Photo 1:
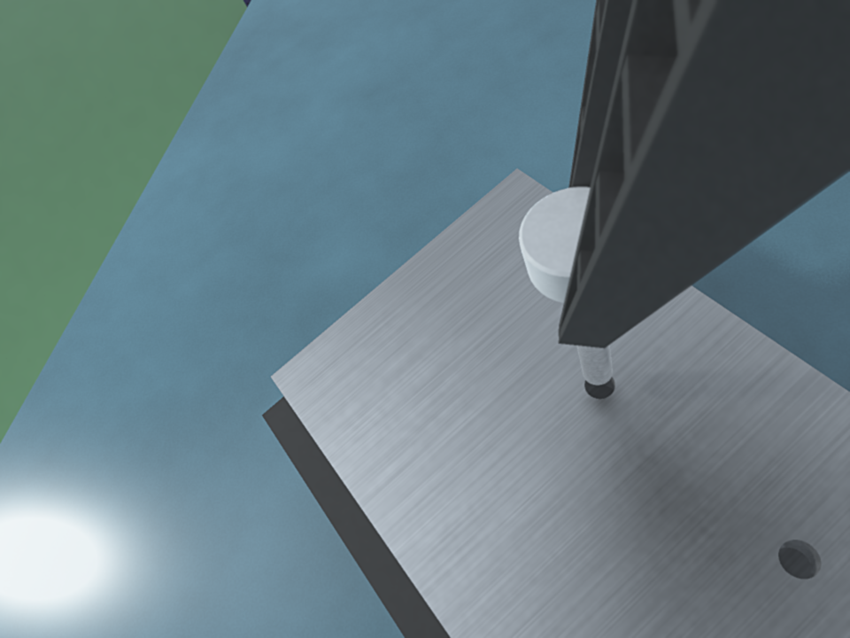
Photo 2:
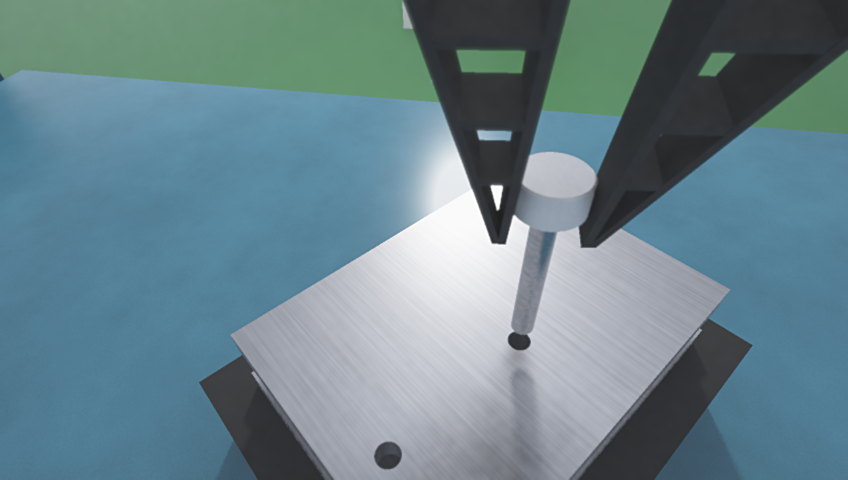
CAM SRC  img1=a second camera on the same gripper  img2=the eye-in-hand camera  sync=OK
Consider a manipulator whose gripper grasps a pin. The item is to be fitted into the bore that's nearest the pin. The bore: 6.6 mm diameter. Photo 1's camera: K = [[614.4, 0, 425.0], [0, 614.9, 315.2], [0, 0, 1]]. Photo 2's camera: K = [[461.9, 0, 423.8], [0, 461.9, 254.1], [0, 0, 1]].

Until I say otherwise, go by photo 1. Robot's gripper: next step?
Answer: It's lined up and straight, so slide it straight in.
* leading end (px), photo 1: [597, 372]
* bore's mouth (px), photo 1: [599, 385]
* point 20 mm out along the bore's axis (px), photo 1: [592, 344]
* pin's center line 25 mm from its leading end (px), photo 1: [588, 314]
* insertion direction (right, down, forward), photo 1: [0.30, 0.49, 0.82]
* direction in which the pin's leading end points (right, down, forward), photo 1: [0.30, 0.48, 0.82]
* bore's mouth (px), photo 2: [519, 340]
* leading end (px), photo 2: [522, 325]
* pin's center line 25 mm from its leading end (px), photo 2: [535, 263]
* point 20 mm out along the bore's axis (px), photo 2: [529, 295]
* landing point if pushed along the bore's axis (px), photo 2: [518, 340]
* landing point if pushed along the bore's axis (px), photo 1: [600, 385]
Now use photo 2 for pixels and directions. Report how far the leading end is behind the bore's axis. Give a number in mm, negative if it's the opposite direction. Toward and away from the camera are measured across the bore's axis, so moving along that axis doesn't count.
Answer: 0
